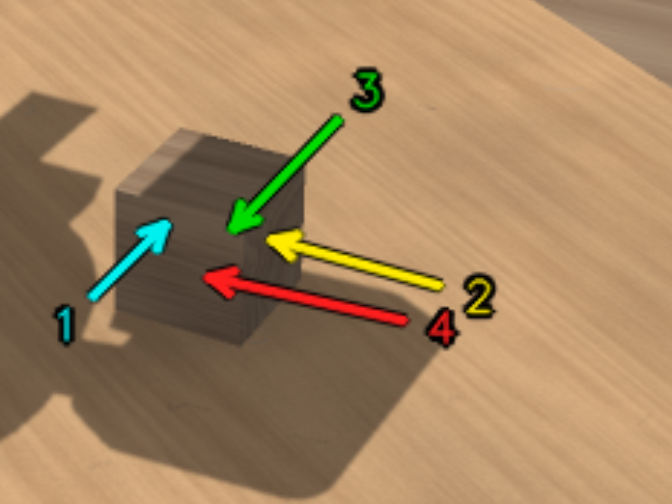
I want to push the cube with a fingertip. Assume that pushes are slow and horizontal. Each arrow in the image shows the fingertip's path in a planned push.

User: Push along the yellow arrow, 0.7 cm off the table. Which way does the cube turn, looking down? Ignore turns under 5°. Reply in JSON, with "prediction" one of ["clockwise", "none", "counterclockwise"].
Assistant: {"prediction": "counterclockwise"}
